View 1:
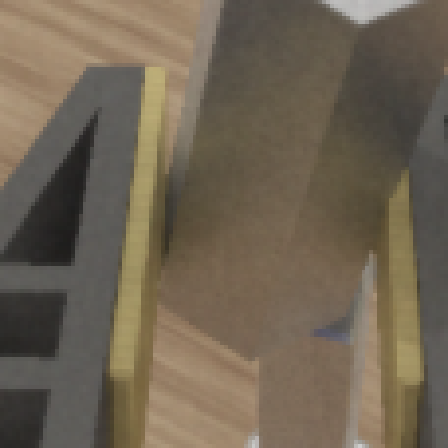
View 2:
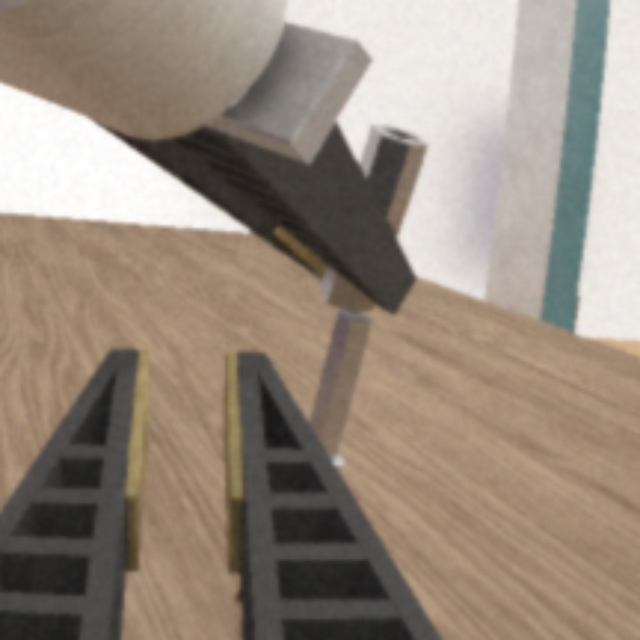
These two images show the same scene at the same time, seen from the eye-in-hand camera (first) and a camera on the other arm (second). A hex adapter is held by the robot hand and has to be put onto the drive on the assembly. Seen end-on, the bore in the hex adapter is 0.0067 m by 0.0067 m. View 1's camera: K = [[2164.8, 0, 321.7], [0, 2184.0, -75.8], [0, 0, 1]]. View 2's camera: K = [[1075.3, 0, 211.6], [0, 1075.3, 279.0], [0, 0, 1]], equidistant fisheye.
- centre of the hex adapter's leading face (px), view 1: (252, 260)
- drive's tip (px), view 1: (318, 285)
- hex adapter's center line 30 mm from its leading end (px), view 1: (323, 24)
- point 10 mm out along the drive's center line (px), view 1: (323, 212)
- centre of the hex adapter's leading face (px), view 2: (345, 301)
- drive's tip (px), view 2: (355, 314)
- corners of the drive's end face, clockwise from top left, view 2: (339, 310), (357, 310), (371, 319), (352, 318)
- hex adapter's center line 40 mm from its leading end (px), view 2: (397, 142)
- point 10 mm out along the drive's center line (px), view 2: (365, 274)
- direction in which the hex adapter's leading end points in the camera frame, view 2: [-0.25, 0.89, 0.39]
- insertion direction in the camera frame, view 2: [-0.20, 0.94, 0.28]
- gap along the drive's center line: 0.002 m
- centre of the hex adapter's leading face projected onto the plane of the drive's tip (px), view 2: (343, 307)
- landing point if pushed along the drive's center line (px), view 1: (252, 272)
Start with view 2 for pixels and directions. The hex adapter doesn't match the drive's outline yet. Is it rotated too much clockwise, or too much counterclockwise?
It's rotated too much counterclockwise.
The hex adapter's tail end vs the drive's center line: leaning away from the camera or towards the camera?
towards
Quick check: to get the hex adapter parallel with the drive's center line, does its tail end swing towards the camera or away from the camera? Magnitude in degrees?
away, 6 deg
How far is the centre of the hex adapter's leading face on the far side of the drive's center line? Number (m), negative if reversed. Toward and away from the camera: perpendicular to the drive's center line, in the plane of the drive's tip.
0.003
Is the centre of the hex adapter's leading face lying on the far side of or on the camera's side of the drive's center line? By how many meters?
far side, 0.003 m
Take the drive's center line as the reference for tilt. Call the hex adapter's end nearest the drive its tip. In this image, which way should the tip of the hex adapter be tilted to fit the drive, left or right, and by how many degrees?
Right, 4 degrees
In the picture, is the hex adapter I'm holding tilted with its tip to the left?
Yes
